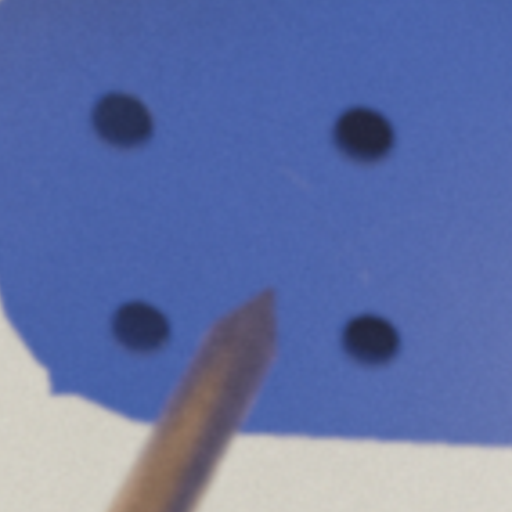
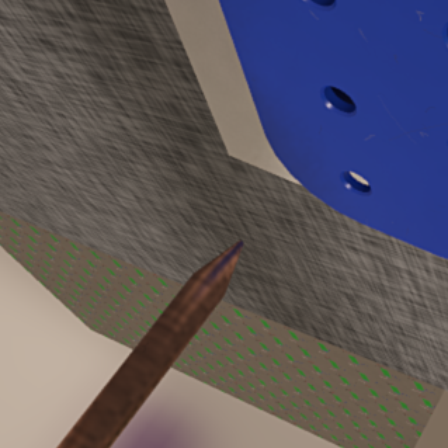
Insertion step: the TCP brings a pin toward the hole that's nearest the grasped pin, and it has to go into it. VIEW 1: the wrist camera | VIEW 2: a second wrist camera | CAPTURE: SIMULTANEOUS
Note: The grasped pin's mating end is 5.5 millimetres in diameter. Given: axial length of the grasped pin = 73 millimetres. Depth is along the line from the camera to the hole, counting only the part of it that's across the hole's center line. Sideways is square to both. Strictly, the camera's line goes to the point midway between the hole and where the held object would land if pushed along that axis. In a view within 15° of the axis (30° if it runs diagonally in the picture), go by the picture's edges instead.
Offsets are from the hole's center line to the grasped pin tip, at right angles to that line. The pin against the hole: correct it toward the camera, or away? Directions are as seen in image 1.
toward the camera
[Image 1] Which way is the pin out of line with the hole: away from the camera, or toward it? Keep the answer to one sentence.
It is out of line away from the camera.
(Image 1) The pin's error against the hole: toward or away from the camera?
Away
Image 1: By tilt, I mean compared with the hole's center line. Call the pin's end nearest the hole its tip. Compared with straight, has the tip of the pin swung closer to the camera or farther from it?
farther
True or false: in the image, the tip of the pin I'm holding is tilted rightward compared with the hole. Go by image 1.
False
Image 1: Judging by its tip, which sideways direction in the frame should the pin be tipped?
Right
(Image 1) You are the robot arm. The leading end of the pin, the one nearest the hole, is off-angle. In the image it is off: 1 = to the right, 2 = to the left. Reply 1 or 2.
2
